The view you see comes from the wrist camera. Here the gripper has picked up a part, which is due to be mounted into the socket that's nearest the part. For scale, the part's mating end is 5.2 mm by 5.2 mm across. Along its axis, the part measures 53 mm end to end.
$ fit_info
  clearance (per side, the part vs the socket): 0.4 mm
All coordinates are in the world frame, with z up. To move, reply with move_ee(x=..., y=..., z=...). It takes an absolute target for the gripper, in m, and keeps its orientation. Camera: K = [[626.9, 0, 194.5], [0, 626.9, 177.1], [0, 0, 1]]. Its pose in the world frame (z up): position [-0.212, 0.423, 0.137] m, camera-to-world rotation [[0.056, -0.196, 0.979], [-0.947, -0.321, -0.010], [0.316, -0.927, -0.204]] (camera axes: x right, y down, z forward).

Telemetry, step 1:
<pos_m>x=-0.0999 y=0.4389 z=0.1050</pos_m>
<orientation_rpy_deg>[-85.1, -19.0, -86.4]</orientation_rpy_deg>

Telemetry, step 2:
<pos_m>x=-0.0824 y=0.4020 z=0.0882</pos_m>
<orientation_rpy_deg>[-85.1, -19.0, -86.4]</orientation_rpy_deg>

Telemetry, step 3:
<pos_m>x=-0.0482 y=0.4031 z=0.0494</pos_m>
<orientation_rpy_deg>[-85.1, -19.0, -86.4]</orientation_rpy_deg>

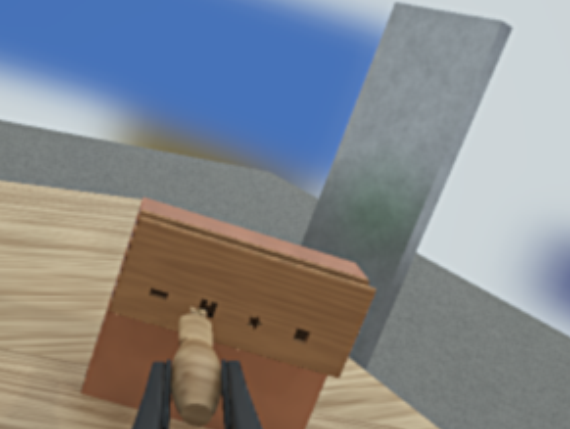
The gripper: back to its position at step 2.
move_ee(x=-0.0824, y=0.4020, z=0.0882)
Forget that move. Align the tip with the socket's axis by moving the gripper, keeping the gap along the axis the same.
move_ee(x=-0.0478, y=0.3987, z=0.0494)
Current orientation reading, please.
[-85.1, -19.0, -86.4]
